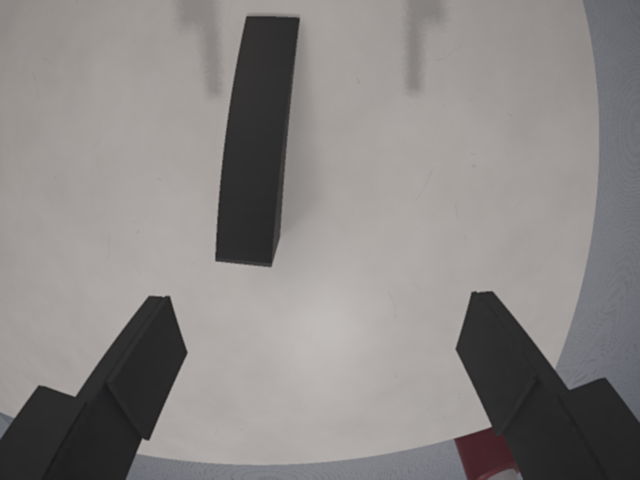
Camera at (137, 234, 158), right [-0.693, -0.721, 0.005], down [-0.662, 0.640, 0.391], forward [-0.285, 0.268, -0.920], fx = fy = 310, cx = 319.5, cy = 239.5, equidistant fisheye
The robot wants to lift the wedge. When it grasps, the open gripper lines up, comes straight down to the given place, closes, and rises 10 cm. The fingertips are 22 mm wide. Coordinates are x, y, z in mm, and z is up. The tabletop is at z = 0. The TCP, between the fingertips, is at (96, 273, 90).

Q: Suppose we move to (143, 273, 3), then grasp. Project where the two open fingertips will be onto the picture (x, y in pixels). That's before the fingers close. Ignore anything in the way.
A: (178, 167) and (340, 160)

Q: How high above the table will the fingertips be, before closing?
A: 3 mm

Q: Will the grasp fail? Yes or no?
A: No
